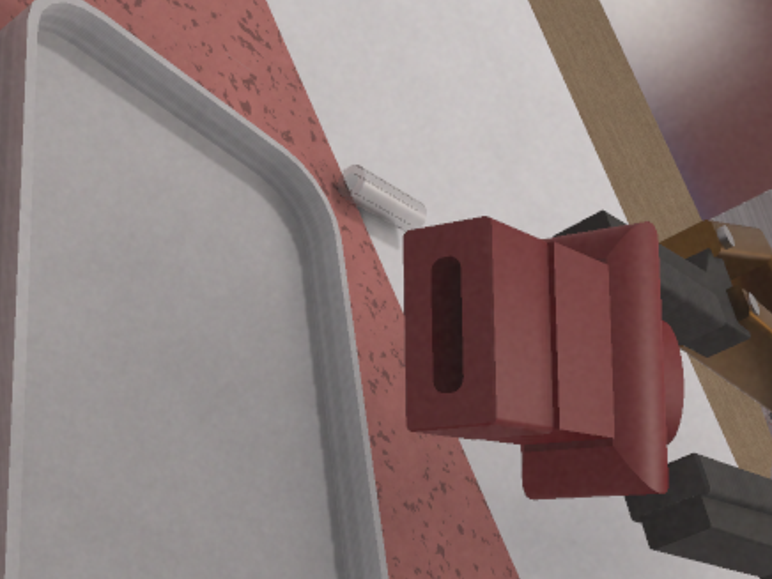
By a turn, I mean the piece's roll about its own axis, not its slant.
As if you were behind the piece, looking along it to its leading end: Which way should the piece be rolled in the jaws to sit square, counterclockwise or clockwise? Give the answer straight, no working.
clockwise

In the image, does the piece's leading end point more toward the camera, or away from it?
toward

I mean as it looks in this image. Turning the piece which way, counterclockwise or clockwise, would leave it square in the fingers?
counterclockwise
